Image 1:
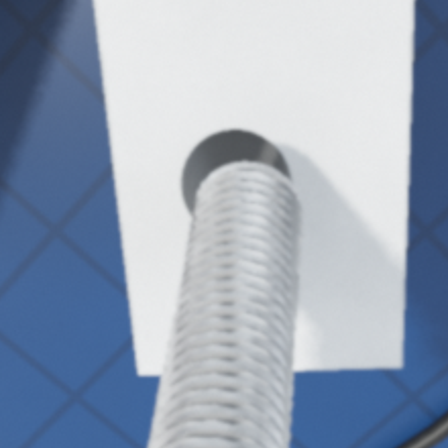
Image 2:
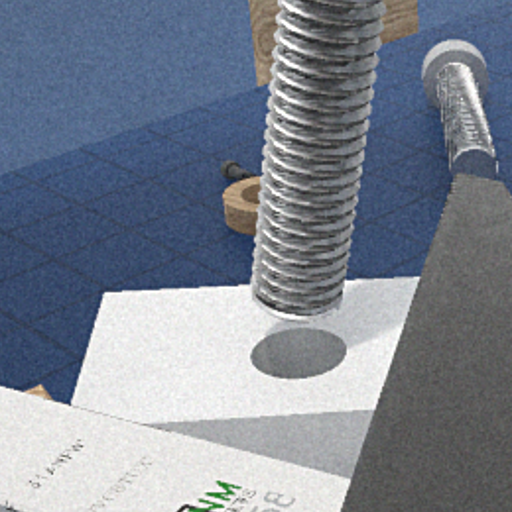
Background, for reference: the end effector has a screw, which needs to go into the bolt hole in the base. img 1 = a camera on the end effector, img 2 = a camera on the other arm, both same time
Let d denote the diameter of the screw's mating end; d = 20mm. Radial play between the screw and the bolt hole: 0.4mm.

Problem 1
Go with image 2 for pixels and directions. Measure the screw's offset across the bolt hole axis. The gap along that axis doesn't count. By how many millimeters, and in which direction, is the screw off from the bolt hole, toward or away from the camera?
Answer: 2.5 mm away from the camera
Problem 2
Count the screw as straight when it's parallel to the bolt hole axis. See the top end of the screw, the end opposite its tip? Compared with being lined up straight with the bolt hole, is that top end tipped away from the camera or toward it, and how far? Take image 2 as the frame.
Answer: Toward the camera, 3.8 degrees.
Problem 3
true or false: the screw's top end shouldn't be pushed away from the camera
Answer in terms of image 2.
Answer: false
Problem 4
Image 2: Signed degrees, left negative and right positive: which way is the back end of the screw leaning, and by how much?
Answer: +10.2°
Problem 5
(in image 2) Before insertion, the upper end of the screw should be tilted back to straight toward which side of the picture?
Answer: Left
